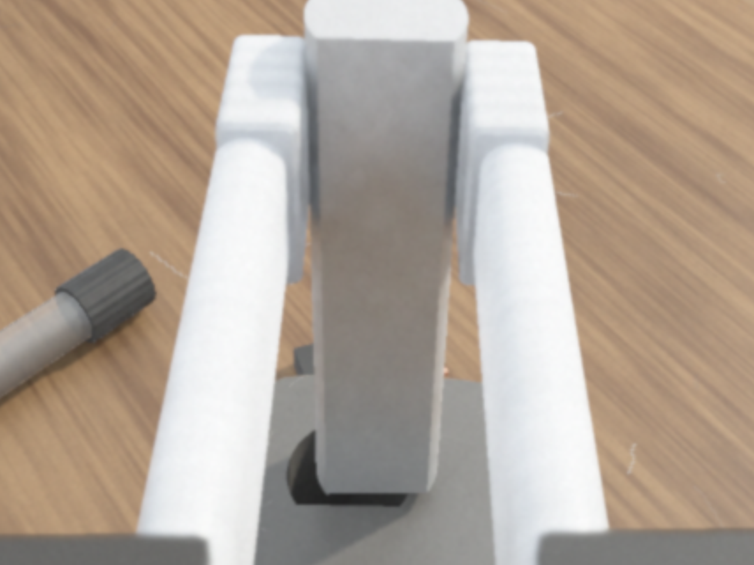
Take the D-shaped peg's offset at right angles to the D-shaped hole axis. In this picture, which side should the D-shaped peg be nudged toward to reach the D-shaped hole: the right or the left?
It should be nudged toward the left.
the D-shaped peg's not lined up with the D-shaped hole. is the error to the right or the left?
to the right
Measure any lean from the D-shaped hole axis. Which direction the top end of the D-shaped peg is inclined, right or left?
It is inclined to the left.
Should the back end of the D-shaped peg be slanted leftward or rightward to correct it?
It should be slanted rightward.
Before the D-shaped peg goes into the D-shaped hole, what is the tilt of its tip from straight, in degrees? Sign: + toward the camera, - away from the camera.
+3°
